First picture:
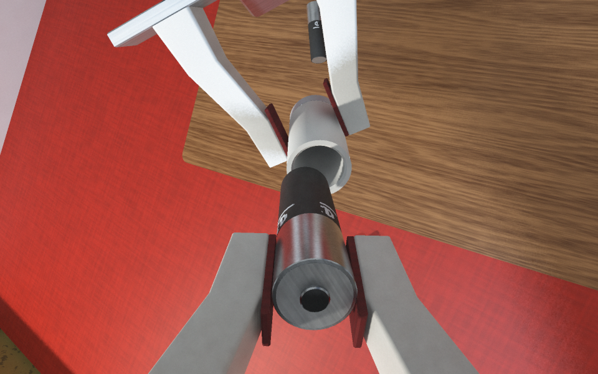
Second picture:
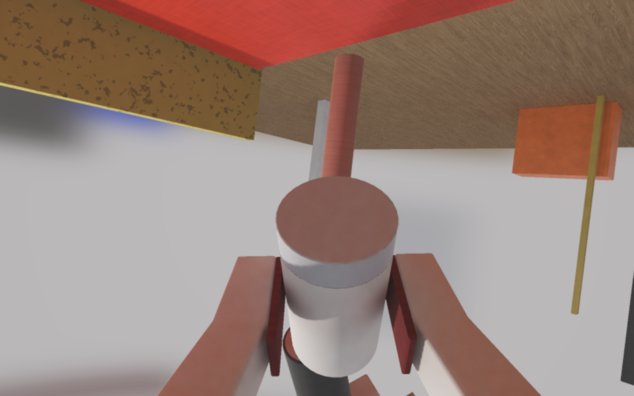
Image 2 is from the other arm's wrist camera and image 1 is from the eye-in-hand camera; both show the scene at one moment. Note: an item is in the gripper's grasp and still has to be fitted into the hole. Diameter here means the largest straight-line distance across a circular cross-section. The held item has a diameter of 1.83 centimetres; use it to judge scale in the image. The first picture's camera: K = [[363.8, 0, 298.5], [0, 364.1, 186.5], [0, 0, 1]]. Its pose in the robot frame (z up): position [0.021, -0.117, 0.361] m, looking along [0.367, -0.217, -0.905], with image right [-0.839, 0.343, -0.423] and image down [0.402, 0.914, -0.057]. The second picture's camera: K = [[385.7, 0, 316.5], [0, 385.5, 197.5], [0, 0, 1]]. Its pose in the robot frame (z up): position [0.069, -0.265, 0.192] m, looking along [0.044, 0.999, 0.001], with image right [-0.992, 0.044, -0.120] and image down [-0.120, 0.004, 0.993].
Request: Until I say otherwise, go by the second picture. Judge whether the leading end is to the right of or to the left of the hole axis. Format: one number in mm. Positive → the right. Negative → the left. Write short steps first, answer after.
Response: Leading end at (311, 338), hole at (334, 333)
Gap along the axis ≈ 6.6 mm
Pushed straight in, it lands at (310, 327)
Its miss has a component of 24.1 px to the left
Scale that way ≈ 3.39 px/mm
Offset = 24.1 / 3.39 = 7.1 mm
So: -7.1
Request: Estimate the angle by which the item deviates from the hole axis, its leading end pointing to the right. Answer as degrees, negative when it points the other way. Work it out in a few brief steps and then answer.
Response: Leading end at (311, 338)
30 mm back along its center line: (324, 394)
If it were straight, that would be at (314, 378)
The difference has a component of 9.9 px to the right
At about 2.82 px/mm, that's 9.9 / 2.82 = 3.5 mm
Its tail end leans asin(3.5 / 30) = 7° that way, so its leading end points to the left
So: -7
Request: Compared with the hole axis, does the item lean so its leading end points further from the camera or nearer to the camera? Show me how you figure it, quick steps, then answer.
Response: Leading end at (311, 338)
30 mm back along its center line: (324, 394)
If it were straight, that would be at (314, 378)
The difference has a component of 17.5 px nearer to the camera
At about 2.92 px/mm, that's 17.5 / 2.92 = 6.0 mm
Its tail end leans asin(6.0 / 30) = 12° that way, so its leading end points further from the camera
So: further
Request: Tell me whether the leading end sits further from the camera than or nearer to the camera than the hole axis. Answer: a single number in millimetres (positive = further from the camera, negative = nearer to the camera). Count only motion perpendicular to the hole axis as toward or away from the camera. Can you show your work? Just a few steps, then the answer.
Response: The second picture: leading end at (311, 338), hole at (334, 333)
The first picture: leading end at (304, 189), hole at (319, 169)
Let g be the gap along the axis, d the offset away from the second picture's camera, and s the offset to the right in the second picture
s ≈ -7.1 mm
In the second picture it looks 1.6 mm out along the axis: 0.47 g - 0.88 d - 0.06 s = 1.6
In the first picture it looks 7.1 mm out along the axis: 0.51 g + 0.81 d - 0.28 s = 7.1
Solving: g = 6.6 mm, d = 2.2 mm
So: 2.2
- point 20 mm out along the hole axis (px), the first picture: (321, 199)
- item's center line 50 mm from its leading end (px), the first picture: (311, 259)
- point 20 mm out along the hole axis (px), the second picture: (334, 363)
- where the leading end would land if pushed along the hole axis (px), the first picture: (304, 180)
